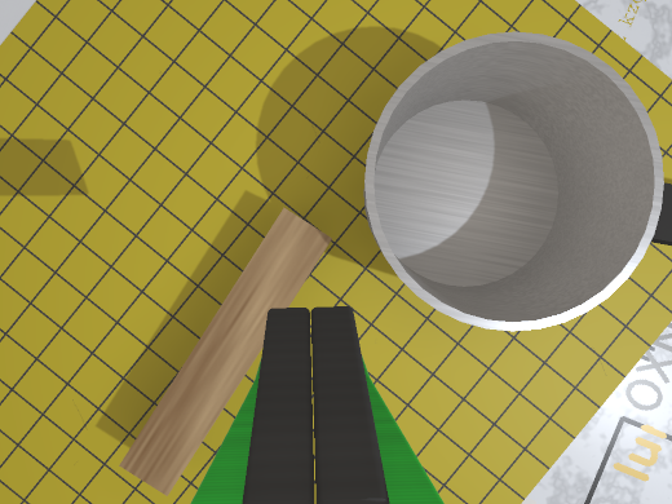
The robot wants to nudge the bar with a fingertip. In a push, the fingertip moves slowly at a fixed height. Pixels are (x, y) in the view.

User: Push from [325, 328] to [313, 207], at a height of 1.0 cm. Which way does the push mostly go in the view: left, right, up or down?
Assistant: up

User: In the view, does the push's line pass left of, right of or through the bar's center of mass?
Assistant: Right of it

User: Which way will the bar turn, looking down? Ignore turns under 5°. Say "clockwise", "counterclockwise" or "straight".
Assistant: counterclockwise
